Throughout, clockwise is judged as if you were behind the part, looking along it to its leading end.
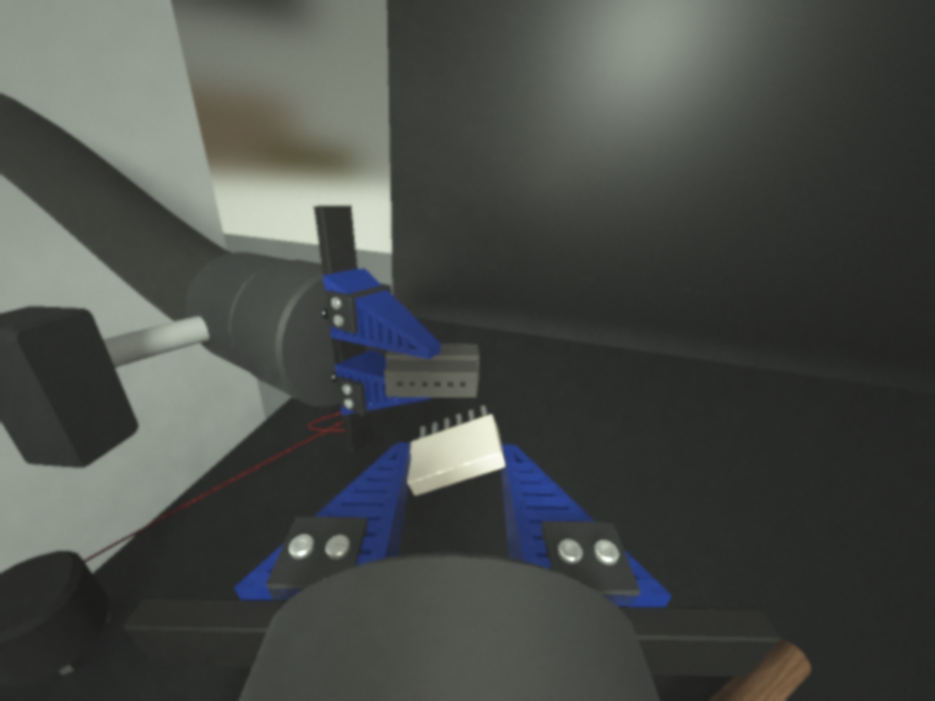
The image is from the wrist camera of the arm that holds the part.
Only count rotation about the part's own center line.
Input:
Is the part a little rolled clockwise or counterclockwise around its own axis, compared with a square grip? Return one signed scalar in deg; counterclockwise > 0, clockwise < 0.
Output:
+22
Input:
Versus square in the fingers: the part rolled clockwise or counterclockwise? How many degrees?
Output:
counterclockwise, 22 degrees
